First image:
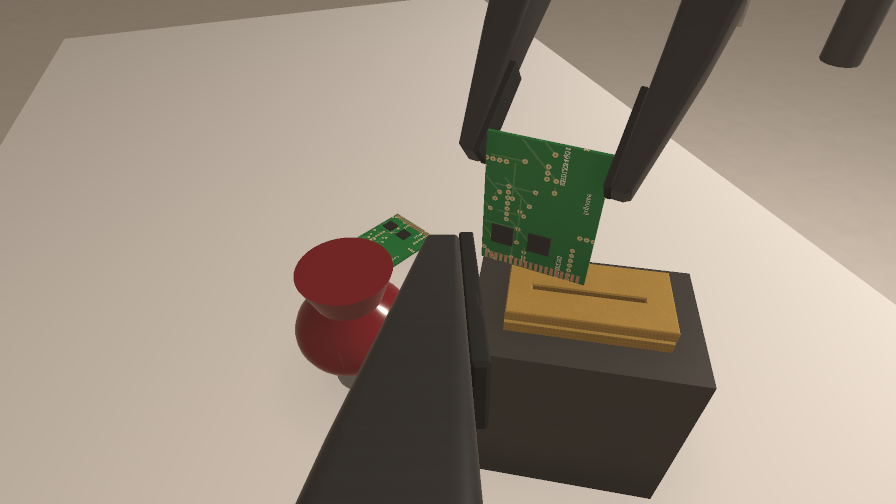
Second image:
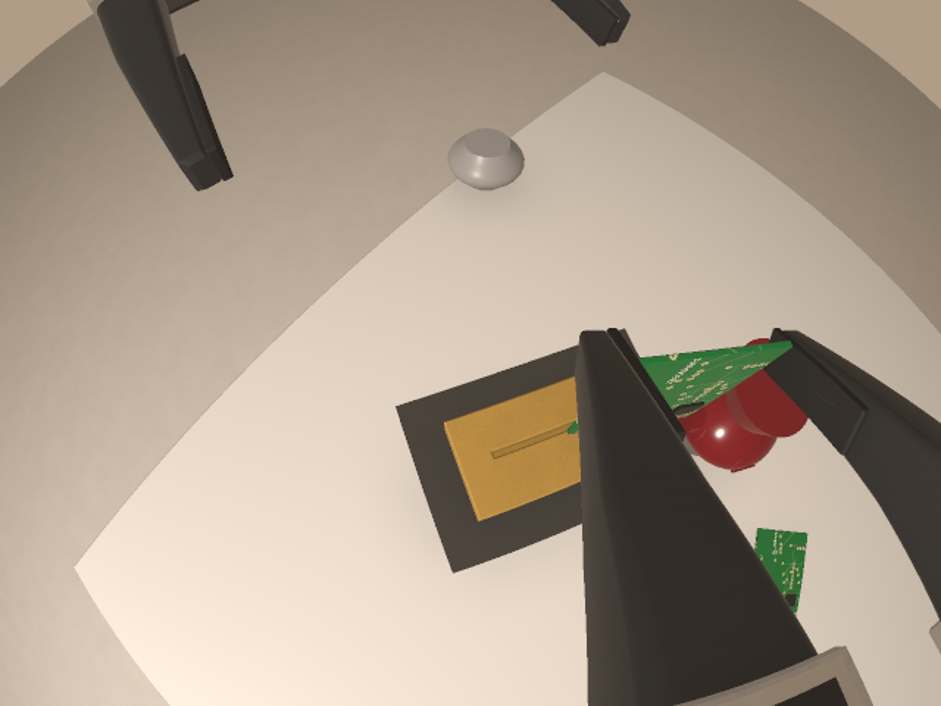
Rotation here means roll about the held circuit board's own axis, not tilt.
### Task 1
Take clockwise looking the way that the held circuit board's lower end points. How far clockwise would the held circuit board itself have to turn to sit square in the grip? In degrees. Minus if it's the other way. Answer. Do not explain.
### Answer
+4.6
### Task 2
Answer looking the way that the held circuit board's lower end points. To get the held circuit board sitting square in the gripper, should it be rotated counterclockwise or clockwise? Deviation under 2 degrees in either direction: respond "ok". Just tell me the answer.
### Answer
Clockwise
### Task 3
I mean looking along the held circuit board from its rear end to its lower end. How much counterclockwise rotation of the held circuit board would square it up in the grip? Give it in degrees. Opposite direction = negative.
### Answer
-4.6
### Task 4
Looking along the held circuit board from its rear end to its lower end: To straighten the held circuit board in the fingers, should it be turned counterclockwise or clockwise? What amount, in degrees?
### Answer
4.6 degrees clockwise
